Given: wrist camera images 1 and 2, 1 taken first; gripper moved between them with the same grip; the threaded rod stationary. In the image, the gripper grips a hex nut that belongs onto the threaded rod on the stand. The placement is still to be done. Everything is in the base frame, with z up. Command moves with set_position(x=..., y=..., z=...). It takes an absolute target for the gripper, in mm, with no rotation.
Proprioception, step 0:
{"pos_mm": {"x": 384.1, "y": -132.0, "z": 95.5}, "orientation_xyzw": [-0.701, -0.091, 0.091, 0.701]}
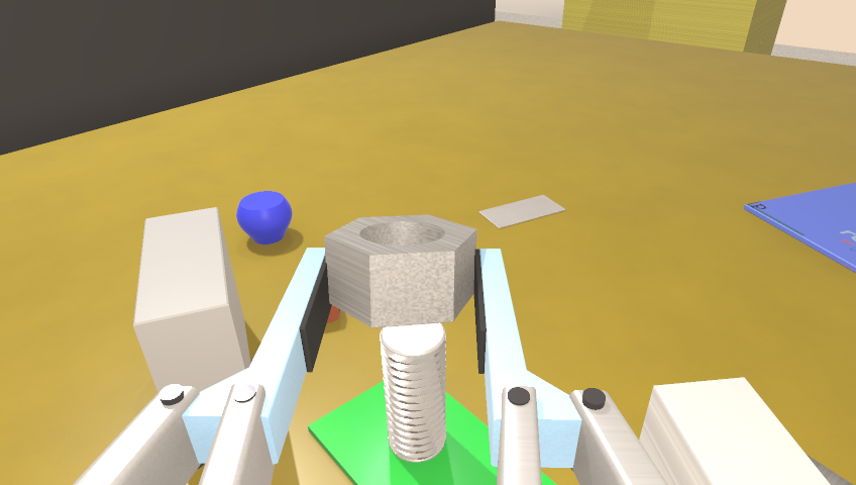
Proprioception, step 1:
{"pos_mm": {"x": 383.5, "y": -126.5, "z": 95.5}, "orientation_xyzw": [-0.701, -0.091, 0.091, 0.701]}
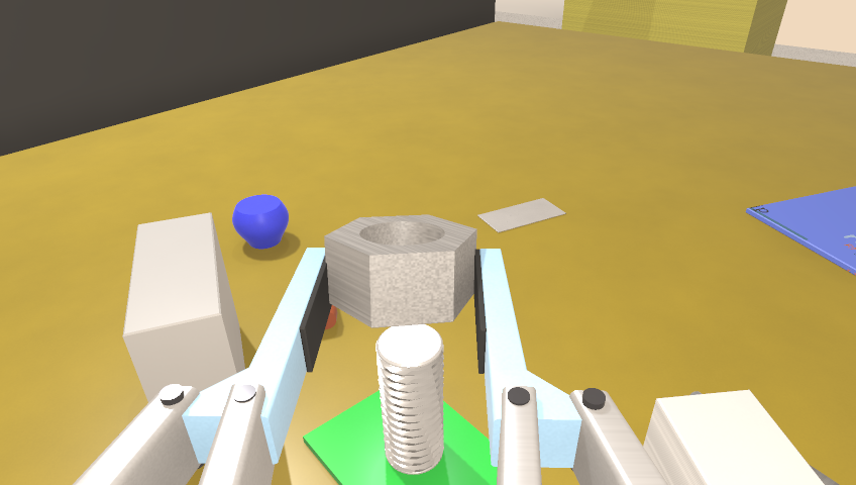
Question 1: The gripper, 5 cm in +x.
set_position(x=433.5, y=-126.5, z=95.5)

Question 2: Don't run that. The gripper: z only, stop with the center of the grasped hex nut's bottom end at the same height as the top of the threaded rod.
set_position(x=383.5, y=-126.5, z=66.6)

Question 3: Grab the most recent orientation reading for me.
[-0.701, -0.091, 0.091, 0.701]
